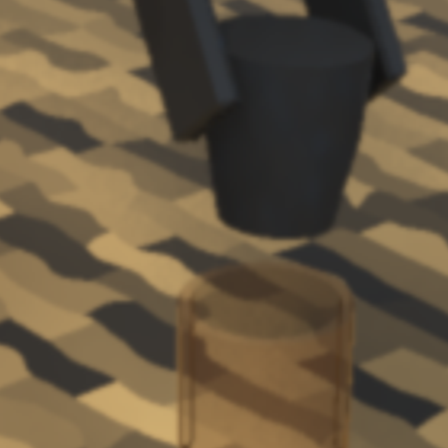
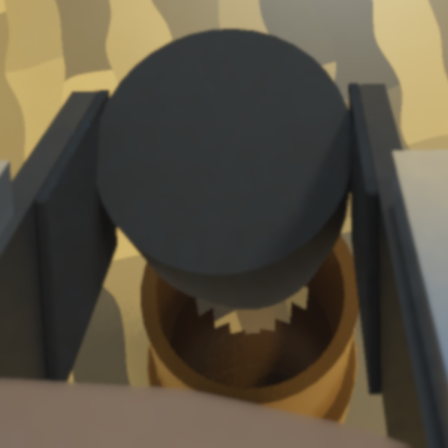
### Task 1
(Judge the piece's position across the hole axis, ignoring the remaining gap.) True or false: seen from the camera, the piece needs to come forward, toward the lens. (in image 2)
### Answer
True
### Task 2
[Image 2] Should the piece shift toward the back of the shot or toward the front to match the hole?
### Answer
Toward the front
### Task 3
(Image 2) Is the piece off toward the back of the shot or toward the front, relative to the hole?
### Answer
Toward the back
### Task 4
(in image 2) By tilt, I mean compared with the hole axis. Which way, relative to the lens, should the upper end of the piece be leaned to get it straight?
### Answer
Away from the lens
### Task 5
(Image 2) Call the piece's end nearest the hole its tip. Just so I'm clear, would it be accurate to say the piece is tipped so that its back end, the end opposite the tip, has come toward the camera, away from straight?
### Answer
Yes
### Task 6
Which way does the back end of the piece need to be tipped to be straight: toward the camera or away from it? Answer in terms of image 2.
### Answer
The back end needs to be tipped away from the camera.
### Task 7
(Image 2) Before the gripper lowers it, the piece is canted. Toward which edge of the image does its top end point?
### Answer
Left
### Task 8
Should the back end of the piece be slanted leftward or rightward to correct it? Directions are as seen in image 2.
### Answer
It should be slanted rightward.
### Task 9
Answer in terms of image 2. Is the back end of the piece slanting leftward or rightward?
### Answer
It slants leftward.
